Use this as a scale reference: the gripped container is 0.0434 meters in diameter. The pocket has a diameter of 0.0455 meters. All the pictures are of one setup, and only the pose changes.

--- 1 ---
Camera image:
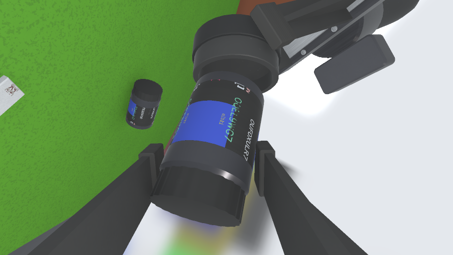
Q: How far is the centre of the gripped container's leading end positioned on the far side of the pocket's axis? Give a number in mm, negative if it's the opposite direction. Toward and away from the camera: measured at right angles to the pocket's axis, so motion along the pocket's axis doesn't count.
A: 4.2
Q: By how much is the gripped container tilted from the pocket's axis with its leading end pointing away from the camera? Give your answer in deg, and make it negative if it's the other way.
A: 18
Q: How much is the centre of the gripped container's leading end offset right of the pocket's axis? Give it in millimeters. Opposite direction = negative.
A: -3.3
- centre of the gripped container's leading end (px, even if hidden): (229, 96)
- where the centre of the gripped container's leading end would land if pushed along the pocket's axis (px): (230, 83)

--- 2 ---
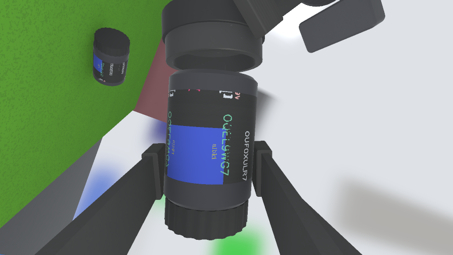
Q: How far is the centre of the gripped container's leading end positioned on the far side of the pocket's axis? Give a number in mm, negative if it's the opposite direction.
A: -12.1
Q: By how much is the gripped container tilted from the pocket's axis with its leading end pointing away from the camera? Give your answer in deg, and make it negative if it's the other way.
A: -1
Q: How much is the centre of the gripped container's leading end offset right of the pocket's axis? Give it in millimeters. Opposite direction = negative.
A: -0.4
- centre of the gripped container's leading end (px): (214, 78)
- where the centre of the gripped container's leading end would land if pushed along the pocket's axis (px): (213, 58)

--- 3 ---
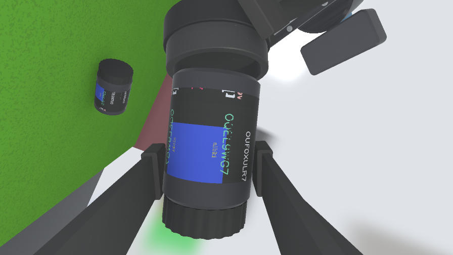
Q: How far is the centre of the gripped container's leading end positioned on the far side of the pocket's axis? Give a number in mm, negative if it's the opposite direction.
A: -3.3
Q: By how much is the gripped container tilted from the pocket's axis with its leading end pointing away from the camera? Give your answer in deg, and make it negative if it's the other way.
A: -10
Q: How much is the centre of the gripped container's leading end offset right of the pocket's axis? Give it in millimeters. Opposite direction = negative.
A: -0.2
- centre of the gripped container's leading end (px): (217, 78)
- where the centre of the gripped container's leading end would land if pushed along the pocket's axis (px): (217, 70)

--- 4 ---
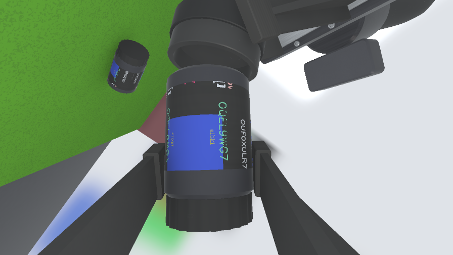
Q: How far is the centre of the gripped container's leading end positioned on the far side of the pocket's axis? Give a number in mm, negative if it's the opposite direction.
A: -6.3
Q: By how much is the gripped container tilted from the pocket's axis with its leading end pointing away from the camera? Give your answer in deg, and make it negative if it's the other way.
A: 2
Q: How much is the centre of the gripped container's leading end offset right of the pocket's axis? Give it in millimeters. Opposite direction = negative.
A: -0.6
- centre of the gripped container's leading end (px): (208, 80)
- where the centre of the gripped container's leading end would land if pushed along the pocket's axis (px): (212, 62)

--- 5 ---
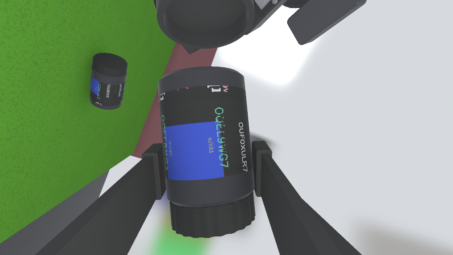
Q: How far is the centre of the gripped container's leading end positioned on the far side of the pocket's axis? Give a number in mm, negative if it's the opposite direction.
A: -0.2
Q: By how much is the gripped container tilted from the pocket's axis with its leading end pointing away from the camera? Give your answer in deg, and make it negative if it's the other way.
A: -9
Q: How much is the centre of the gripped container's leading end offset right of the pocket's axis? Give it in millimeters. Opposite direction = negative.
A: -5.3
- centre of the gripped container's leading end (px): (201, 78)
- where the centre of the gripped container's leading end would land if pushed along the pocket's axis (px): (197, 22)

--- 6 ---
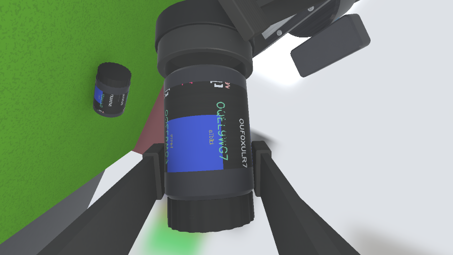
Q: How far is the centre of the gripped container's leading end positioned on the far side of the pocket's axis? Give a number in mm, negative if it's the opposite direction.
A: -3.1
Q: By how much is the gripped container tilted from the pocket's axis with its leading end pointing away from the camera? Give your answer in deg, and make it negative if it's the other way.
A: 0
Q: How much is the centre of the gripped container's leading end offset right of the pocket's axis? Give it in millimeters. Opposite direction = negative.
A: -0.3
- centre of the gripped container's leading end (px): (205, 80)
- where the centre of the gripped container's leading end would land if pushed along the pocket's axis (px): (205, 70)
